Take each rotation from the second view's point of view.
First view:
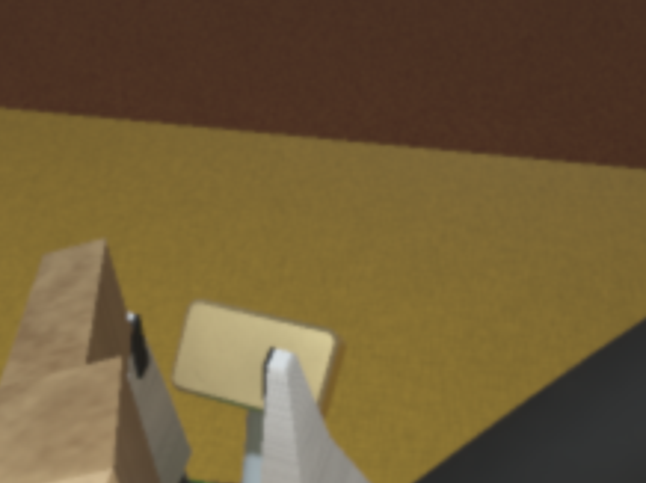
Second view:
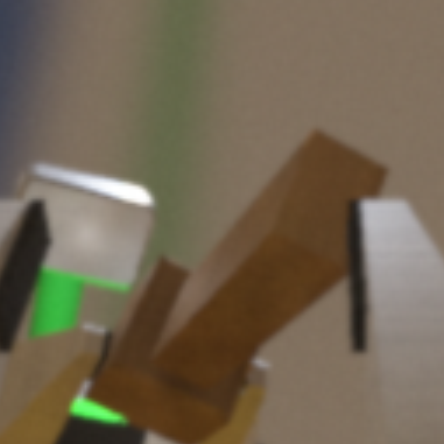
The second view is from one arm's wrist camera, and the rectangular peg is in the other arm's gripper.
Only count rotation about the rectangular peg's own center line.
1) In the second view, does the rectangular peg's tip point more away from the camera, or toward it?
Toward
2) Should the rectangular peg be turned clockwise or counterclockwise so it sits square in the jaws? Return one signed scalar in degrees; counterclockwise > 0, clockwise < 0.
15
